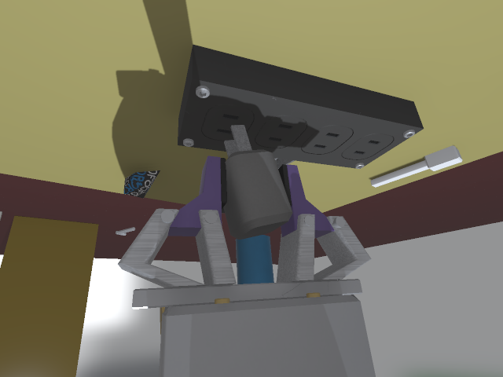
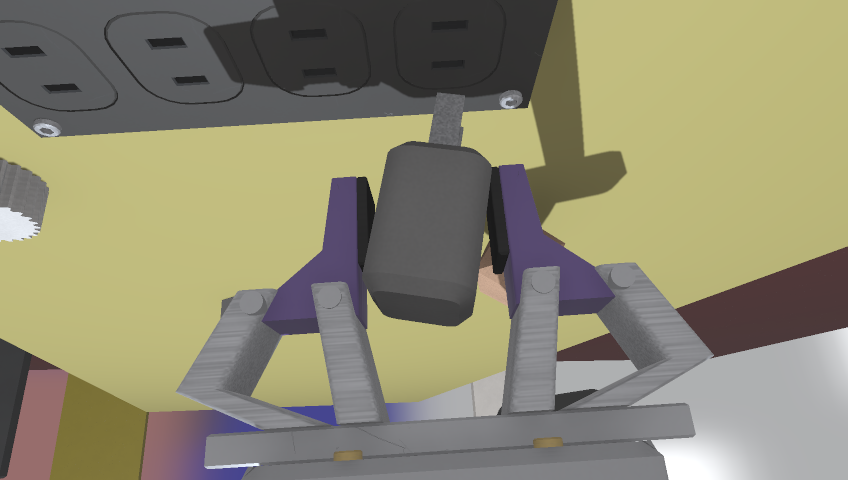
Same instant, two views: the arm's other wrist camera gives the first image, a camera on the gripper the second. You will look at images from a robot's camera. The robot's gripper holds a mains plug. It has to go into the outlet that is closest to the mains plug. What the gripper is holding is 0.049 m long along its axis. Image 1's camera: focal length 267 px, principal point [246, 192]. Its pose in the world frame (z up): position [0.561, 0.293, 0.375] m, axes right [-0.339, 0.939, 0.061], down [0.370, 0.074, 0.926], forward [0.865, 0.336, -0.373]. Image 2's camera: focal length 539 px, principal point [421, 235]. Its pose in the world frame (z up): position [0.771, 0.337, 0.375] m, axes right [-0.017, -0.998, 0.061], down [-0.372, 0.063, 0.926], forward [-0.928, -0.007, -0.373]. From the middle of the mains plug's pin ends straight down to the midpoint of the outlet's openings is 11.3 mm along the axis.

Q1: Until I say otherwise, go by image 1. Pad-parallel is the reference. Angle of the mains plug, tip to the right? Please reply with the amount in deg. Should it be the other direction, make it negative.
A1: -13
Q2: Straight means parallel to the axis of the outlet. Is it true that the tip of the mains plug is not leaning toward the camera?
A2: No
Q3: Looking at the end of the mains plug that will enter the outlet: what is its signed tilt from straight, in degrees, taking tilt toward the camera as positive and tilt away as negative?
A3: 4°
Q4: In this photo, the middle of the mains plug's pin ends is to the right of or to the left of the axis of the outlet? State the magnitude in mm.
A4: Right, 2.9 mm
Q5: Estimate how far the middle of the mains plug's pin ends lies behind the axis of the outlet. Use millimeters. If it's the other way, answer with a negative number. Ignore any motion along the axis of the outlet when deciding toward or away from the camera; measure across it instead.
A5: -8.5
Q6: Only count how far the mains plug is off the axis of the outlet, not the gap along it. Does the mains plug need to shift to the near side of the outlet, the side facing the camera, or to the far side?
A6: far
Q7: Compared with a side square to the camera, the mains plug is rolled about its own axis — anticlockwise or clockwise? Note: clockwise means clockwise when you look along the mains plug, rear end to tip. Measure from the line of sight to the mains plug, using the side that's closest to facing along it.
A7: Clockwise
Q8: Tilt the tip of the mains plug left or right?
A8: Right
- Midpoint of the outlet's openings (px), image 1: [227, 124]
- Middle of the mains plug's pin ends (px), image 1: [233, 133]
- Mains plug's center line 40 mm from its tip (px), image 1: [256, 211]
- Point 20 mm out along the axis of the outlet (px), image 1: [228, 158]
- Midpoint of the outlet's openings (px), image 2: [448, 46]
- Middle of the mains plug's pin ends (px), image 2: [451, 111]
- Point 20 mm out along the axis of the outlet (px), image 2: [456, 120]
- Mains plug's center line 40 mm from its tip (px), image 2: [424, 270]
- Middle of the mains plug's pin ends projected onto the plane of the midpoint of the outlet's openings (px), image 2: [447, 72]
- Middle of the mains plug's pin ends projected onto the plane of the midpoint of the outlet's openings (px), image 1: [232, 114]
